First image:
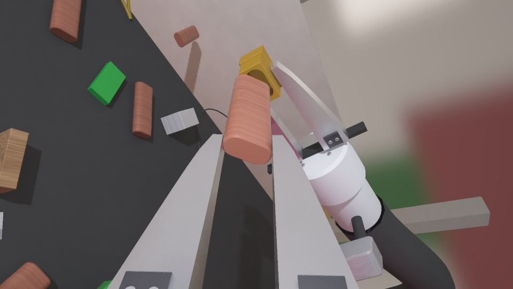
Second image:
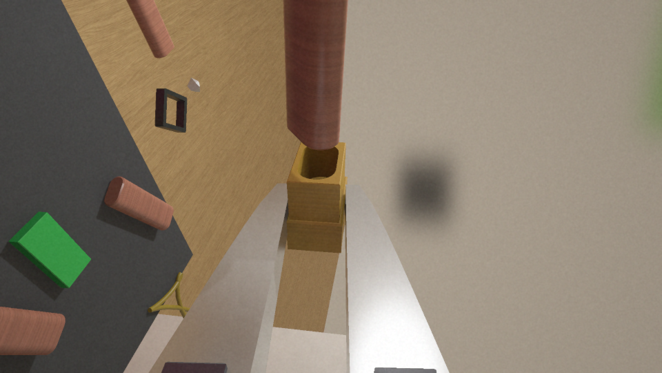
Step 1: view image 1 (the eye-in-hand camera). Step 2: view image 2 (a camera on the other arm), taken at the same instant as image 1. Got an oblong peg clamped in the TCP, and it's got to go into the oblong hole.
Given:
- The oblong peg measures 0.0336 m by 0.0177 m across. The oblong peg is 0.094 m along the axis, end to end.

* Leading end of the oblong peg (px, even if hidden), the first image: x=252, y=86
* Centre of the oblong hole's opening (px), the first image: x=260, y=85
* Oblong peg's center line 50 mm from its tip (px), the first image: x=249, y=115
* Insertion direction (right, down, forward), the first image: [0.05, -0.62, 0.78]
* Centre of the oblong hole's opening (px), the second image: x=318, y=160
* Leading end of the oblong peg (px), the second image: x=312, y=134
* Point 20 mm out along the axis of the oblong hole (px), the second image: x=318, y=121
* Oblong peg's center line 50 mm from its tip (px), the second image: x=313, y=22
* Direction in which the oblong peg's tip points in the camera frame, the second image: [-0.04, 0.82, 0.57]
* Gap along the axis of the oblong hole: 9.8 mm
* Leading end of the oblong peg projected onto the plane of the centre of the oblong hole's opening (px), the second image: x=312, y=152
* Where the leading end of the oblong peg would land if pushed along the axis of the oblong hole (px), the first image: x=252, y=81

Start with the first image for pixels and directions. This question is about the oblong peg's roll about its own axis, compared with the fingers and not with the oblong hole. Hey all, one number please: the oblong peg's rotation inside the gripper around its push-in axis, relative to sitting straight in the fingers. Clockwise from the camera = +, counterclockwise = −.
25°

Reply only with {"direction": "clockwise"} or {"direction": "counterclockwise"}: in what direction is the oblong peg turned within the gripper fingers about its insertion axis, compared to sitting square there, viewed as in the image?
{"direction": "clockwise"}

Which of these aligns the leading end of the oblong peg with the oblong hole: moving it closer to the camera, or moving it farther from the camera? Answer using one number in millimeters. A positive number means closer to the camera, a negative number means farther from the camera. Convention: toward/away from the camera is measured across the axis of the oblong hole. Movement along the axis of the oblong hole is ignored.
-3.0

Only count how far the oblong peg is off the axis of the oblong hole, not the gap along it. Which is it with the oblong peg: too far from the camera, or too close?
Too close to the camera, 3.0 mm.

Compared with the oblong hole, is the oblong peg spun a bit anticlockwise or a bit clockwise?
anticlockwise

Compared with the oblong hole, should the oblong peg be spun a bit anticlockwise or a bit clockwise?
clockwise

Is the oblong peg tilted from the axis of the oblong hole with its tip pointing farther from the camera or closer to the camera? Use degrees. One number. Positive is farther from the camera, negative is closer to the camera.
1

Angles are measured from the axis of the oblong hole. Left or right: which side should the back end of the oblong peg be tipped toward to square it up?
Left

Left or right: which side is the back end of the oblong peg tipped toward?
Right
